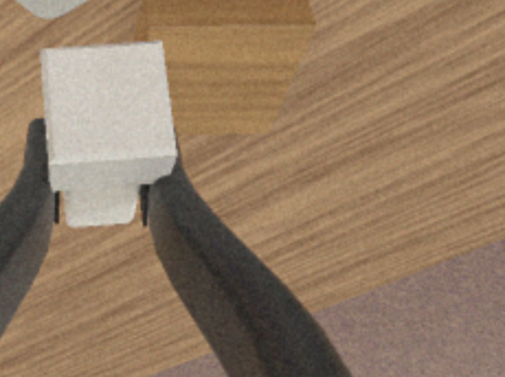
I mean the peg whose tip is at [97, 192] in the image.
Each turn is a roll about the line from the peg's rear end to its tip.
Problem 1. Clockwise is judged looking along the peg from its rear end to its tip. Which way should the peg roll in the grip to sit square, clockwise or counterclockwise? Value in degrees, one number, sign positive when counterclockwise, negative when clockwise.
-6
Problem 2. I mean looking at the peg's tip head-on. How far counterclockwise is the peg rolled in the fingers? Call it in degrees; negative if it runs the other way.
-6
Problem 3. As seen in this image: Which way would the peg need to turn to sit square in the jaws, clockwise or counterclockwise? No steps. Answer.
clockwise
